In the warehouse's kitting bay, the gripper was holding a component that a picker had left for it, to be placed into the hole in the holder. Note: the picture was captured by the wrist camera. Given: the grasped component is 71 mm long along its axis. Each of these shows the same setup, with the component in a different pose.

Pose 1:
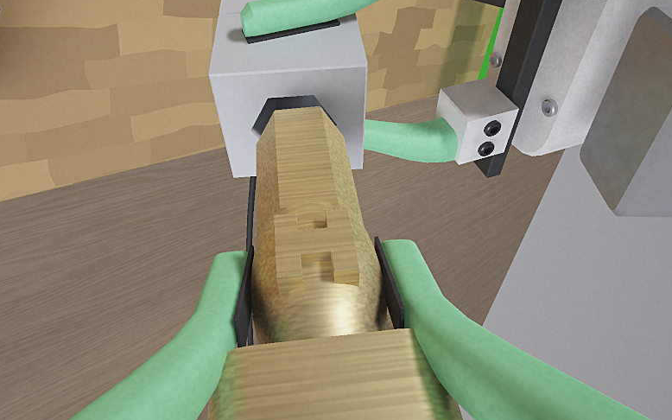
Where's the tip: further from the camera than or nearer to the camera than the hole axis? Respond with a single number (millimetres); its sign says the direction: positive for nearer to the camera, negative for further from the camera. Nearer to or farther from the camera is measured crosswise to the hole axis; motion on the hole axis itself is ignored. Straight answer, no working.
1.3

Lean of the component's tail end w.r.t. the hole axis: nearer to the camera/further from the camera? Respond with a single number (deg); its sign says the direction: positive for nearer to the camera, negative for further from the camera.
2

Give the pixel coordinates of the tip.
(299, 138)

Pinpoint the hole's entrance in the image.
(293, 127)

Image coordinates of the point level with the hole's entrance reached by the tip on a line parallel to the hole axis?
(298, 122)

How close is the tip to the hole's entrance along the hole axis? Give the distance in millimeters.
5.1 mm

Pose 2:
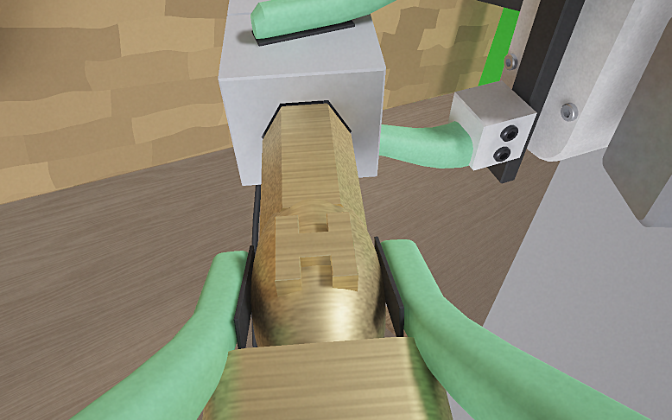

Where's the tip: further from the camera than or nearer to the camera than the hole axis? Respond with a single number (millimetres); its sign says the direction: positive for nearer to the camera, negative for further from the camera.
0.0

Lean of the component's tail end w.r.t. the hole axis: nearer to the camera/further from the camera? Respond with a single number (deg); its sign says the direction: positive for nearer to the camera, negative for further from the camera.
0

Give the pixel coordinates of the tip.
(306, 134)

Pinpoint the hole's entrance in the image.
(306, 134)

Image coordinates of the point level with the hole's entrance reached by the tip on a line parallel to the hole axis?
(306, 134)

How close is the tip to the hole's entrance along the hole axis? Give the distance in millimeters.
0.1 mm

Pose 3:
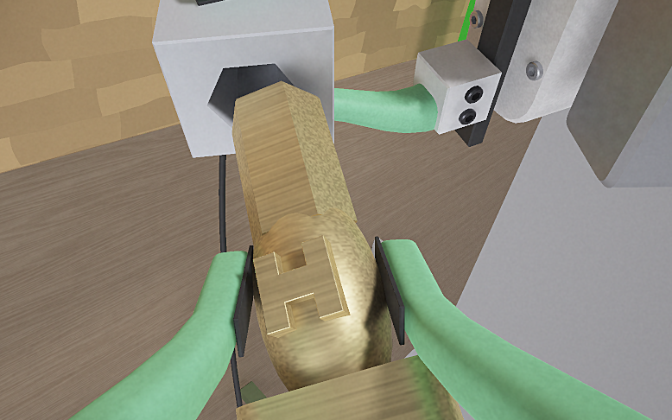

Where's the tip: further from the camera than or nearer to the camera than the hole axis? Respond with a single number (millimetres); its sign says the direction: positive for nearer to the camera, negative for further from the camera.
-0.2

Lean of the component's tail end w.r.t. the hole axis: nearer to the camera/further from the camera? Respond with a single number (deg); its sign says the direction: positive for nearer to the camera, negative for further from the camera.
-11

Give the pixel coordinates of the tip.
(274, 112)

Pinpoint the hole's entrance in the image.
(255, 100)

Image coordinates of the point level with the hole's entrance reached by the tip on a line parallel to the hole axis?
(273, 100)

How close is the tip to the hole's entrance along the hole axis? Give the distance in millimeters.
3.5 mm

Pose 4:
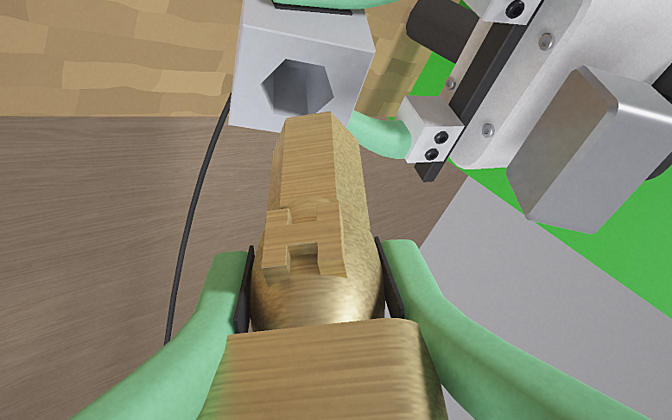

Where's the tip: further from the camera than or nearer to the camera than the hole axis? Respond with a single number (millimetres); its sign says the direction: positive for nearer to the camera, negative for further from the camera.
2.2

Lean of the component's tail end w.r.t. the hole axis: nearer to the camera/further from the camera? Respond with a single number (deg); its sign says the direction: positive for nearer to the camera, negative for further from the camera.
6

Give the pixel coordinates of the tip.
(315, 144)

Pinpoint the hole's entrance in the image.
(297, 91)

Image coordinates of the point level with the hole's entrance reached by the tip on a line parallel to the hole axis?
(309, 82)

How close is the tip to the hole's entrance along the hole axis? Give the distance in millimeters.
23.4 mm

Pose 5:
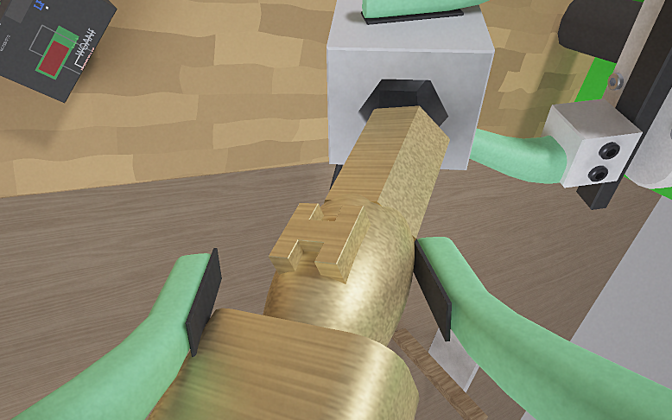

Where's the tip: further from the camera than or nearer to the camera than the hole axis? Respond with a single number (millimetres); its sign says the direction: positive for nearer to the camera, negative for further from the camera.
-2.7

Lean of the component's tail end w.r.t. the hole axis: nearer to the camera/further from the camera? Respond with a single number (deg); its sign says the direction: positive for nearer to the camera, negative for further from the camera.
-2

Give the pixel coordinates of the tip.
(405, 138)

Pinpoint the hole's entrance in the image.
(402, 114)

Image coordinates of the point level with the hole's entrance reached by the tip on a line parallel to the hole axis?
(405, 125)

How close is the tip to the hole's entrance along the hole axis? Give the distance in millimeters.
4.8 mm

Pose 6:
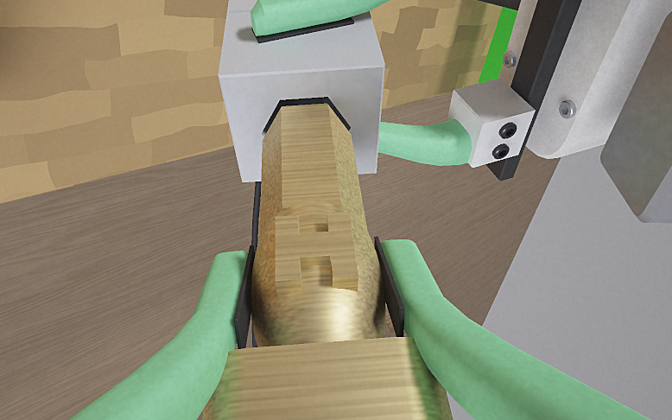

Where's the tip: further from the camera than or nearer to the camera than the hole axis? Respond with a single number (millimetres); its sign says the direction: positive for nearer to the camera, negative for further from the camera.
-0.1

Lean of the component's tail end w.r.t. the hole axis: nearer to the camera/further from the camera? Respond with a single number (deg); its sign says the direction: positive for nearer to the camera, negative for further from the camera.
0

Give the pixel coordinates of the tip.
(306, 134)

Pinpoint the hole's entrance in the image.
(306, 130)

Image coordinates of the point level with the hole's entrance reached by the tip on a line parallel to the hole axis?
(306, 131)

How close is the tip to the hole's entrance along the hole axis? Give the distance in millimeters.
1.1 mm

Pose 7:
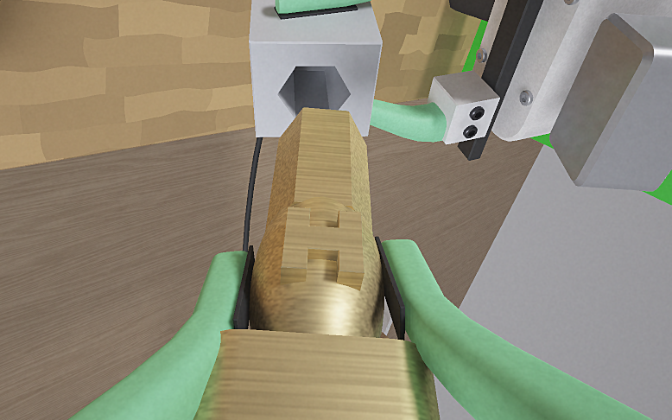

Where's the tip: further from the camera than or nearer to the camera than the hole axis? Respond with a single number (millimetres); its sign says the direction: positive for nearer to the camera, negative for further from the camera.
6.1

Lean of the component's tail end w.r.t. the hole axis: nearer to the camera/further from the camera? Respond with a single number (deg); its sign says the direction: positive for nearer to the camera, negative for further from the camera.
3

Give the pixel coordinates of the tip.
(322, 139)

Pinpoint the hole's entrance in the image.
(314, 94)

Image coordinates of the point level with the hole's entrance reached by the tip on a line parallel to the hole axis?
(315, 73)

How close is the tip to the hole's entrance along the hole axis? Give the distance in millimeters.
25.1 mm
